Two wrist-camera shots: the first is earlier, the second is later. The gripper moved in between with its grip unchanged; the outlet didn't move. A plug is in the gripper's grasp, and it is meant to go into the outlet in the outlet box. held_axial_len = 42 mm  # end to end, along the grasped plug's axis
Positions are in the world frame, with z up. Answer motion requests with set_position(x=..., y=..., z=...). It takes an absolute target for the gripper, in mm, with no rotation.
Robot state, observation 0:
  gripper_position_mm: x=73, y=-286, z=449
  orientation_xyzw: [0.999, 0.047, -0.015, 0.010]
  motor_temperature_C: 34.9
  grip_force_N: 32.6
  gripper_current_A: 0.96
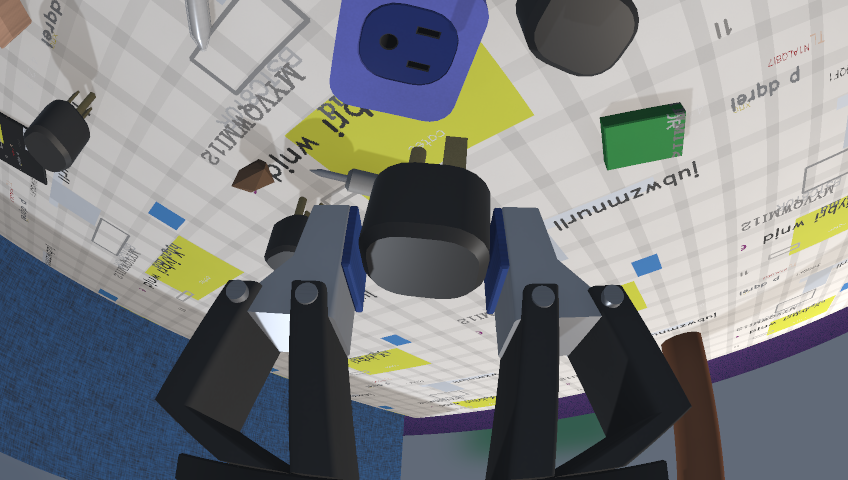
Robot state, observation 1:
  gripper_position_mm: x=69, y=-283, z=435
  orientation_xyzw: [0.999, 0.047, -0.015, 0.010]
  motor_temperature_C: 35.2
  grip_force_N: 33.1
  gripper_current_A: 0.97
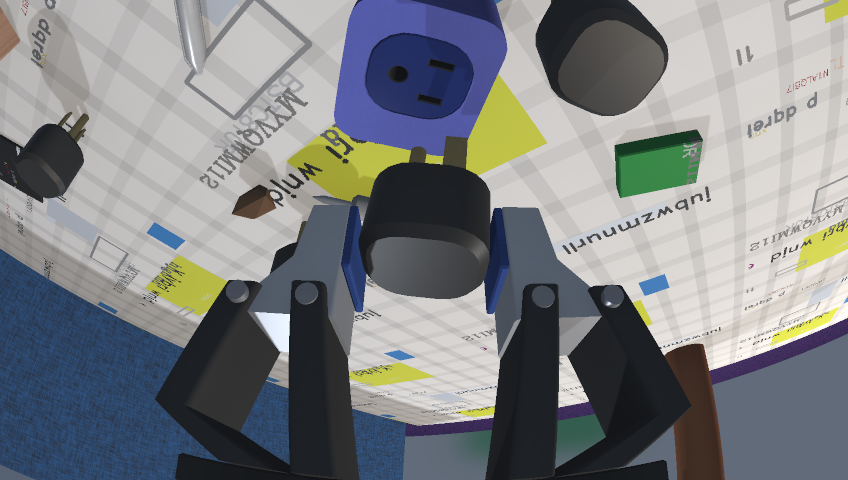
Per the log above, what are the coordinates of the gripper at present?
x=69, y=-283, z=435

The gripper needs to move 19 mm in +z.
set_position(x=69, y=-283, z=454)

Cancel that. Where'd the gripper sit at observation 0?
x=73, y=-286, z=449

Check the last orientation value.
[0.999, 0.047, -0.015, 0.010]
